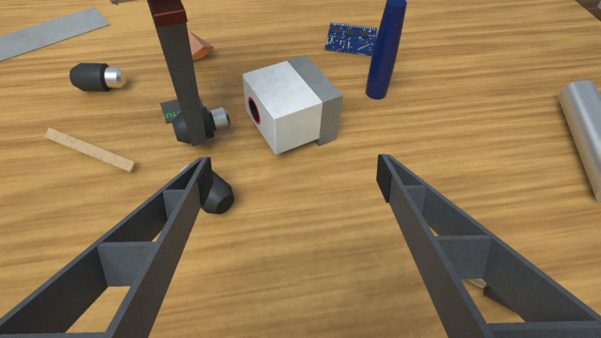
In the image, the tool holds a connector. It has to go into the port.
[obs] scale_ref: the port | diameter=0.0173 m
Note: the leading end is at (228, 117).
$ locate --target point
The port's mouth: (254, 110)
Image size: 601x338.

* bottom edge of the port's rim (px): (258, 121)
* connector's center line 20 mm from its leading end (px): (201, 124)
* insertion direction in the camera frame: [0.88, -0.35, 0.33]
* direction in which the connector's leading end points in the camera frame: [0.93, -0.28, 0.26]
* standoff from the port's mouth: 18.0 mm
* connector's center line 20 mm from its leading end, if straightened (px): (202, 125)
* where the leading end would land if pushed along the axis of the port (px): (250, 110)
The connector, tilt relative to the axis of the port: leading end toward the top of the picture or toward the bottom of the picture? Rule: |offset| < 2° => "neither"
down
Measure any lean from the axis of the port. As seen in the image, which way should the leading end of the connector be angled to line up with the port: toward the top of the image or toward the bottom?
top
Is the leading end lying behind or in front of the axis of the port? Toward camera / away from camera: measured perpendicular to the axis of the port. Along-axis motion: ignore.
behind
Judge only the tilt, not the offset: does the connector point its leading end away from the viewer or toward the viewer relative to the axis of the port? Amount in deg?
5° toward
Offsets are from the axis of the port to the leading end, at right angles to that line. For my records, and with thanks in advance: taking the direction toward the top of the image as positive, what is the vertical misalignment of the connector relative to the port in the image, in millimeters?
+1.4 mm
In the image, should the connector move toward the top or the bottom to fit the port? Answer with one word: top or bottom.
bottom
